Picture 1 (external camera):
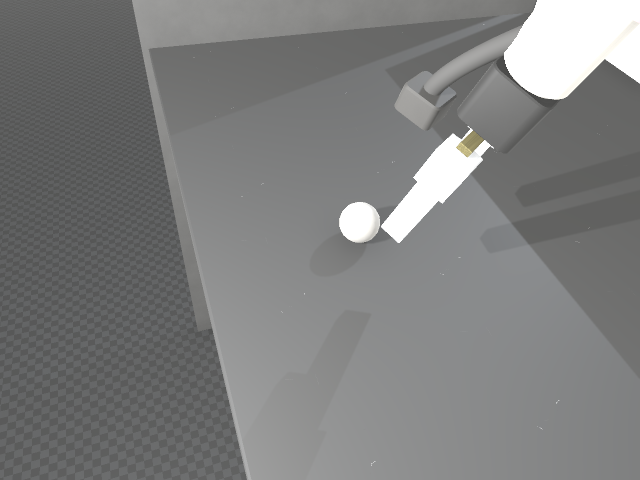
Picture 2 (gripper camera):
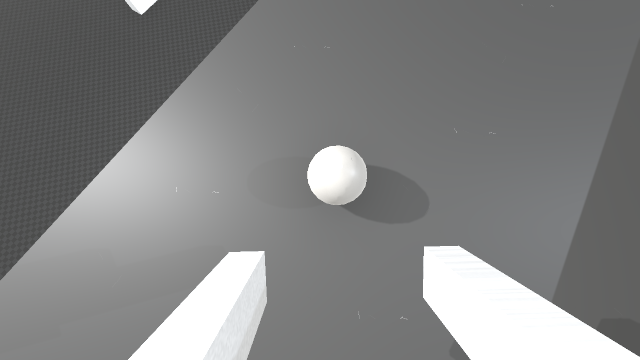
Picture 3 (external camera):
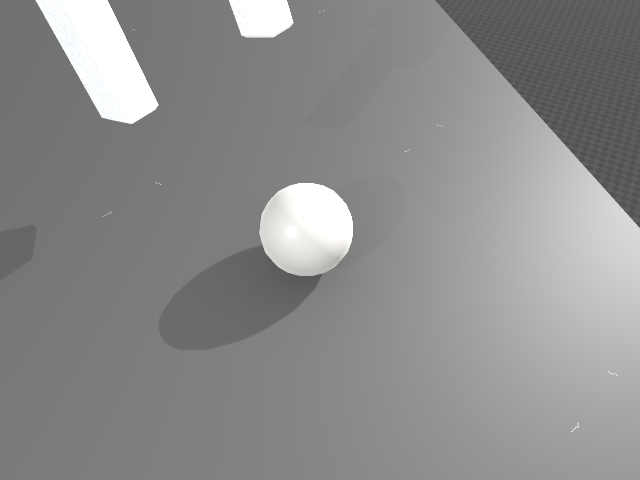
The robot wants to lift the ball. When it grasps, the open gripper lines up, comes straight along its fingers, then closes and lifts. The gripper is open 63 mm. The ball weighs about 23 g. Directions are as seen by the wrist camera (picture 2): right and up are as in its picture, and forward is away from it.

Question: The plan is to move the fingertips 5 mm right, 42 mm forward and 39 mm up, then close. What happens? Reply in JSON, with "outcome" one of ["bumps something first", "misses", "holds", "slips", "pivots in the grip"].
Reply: {"outcome": "misses"}

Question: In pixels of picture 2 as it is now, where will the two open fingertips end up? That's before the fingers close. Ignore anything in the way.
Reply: (292, 179) and (398, 176)

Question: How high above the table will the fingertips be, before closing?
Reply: 47 mm
